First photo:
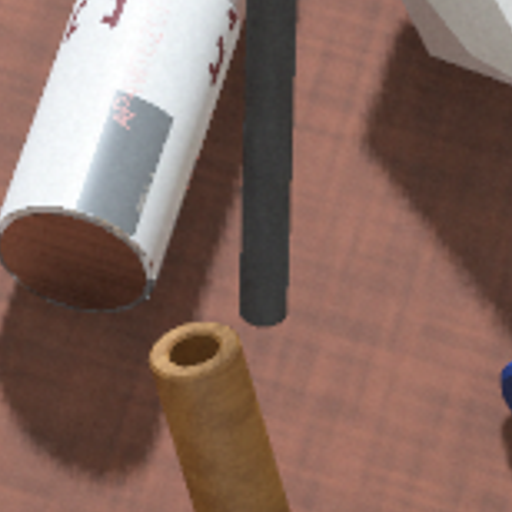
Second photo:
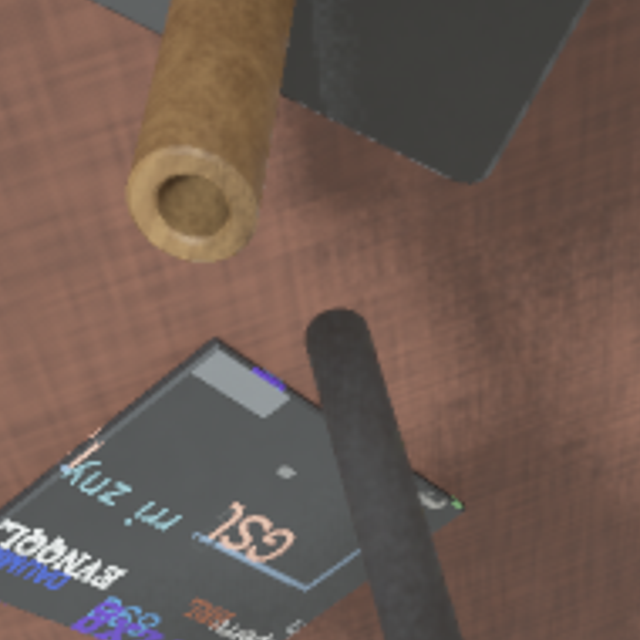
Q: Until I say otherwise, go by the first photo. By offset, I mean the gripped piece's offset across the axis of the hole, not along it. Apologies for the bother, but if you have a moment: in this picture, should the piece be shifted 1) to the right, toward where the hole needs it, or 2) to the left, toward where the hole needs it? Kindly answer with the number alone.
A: 2
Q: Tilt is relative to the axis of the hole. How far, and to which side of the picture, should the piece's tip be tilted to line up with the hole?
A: 13.7° to the right
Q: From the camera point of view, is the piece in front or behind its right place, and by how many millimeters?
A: In front, 9.5 mm
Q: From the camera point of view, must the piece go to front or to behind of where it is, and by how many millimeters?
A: To behind, 9.5 mm
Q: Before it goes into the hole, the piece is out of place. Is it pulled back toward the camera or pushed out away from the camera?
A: Pulled back
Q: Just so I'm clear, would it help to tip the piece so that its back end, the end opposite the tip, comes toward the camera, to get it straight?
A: No
